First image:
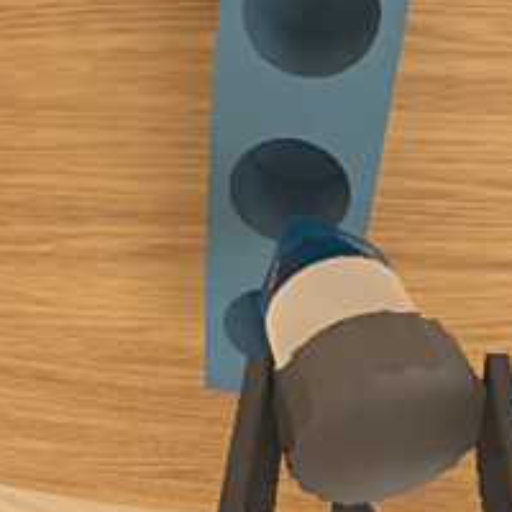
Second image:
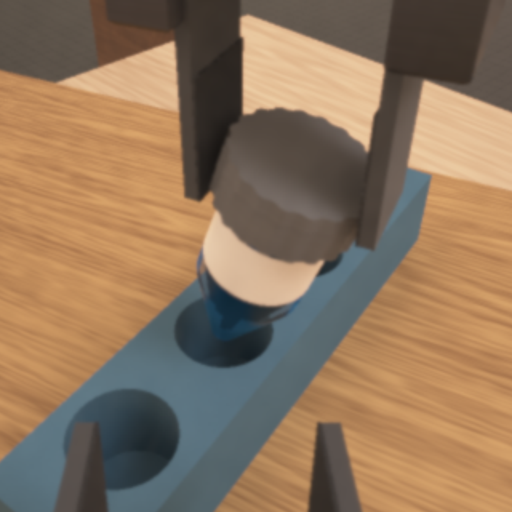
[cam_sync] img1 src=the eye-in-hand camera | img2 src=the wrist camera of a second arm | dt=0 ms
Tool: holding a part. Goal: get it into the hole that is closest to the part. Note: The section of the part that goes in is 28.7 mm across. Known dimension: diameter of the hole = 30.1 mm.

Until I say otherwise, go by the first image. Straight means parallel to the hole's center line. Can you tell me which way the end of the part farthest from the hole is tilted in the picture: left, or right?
Right
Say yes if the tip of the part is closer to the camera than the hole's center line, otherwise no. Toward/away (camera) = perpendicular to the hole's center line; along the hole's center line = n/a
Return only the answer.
No
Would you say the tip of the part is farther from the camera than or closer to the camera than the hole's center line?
Farther
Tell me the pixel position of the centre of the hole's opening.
(289, 193)
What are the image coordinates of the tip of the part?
(299, 225)
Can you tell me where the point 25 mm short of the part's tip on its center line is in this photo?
(326, 289)
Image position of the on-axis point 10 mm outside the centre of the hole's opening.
(284, 215)
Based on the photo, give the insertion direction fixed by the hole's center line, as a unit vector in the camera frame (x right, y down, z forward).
[0.00, -0.47, 0.88]
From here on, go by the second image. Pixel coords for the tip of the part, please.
(223, 330)
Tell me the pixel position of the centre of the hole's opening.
(223, 328)
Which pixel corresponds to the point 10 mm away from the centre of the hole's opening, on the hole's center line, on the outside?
(223, 305)
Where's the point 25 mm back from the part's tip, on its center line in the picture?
(248, 278)
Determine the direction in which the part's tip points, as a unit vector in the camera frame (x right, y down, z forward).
[-0.25, 0.66, 0.71]
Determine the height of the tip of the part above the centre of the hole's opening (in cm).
0.59
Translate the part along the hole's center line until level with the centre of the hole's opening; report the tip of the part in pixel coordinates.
(223, 343)
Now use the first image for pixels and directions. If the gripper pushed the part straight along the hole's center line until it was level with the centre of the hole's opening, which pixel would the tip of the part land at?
(301, 211)
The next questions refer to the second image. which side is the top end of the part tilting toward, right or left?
right
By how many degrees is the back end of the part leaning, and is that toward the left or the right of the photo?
16°, toward the right.
